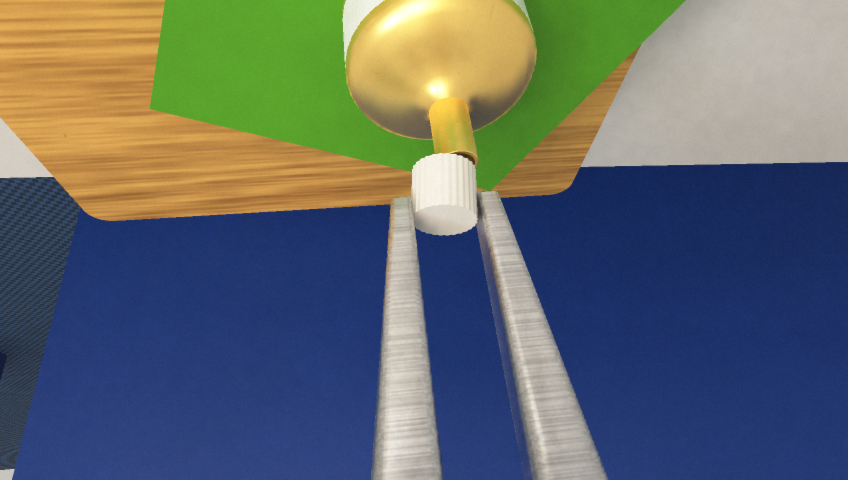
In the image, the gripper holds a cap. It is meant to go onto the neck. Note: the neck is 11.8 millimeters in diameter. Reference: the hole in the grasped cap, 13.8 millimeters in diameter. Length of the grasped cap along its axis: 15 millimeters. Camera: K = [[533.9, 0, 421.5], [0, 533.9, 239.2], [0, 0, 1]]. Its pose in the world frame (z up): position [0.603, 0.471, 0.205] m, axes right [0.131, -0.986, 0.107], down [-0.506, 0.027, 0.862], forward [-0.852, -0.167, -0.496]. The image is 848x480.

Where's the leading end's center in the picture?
(443, 171)
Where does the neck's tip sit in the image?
(457, 164)
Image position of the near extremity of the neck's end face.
(455, 151)
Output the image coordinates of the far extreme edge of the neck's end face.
(459, 176)
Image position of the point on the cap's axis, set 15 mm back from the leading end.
(444, 220)
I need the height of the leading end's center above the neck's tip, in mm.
3 mm
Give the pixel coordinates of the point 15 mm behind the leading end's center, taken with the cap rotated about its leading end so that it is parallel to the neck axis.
(451, 217)
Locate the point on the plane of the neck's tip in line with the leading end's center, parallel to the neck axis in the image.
(442, 161)
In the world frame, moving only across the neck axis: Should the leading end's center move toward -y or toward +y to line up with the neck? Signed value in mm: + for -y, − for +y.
+5
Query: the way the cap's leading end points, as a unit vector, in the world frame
[0.09, -0.11, -0.99]
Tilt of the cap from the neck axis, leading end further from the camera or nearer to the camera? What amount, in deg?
nearer, 3 degrees
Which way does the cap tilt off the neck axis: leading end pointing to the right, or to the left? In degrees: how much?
right, 7 degrees
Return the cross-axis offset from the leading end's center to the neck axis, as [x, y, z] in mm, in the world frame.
[-1.2, -4.6, 0.0]
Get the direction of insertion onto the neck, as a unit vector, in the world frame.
[0.00, 0.00, -1.00]
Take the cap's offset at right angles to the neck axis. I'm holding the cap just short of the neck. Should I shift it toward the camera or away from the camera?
I should shift it away from the camera.
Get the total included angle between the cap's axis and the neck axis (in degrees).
8 degrees
